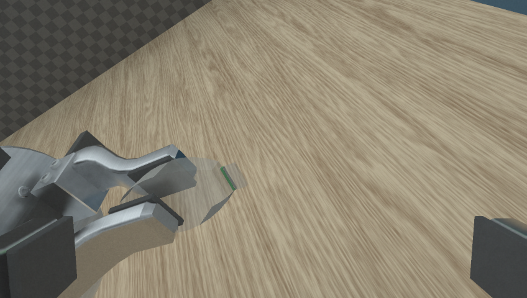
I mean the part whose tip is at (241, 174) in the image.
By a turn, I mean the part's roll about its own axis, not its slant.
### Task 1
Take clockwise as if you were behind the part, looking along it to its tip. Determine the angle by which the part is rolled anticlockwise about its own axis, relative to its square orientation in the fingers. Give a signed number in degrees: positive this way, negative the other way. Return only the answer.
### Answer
+18

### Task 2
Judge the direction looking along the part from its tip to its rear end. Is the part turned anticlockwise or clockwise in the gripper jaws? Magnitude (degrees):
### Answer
18 degrees clockwise

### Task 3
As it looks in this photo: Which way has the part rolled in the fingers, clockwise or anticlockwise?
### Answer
clockwise
